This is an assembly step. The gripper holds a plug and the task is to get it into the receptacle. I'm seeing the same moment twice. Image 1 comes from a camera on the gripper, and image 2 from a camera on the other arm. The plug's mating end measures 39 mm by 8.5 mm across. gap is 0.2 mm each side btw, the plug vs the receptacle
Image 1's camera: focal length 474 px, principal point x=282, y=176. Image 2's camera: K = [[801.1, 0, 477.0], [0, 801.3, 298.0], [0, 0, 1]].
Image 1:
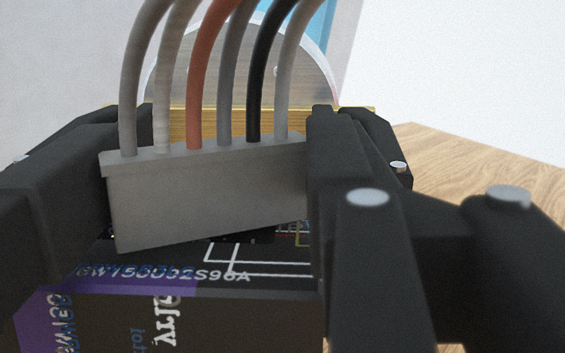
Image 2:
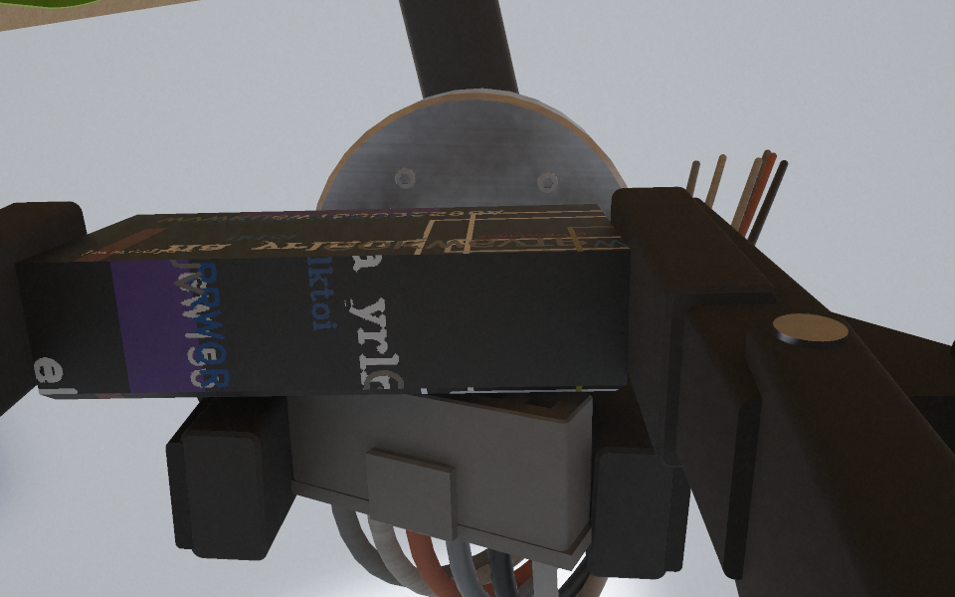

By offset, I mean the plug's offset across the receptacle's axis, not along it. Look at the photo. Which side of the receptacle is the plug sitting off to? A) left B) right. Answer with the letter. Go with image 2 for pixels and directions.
B
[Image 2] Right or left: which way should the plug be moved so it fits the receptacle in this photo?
left
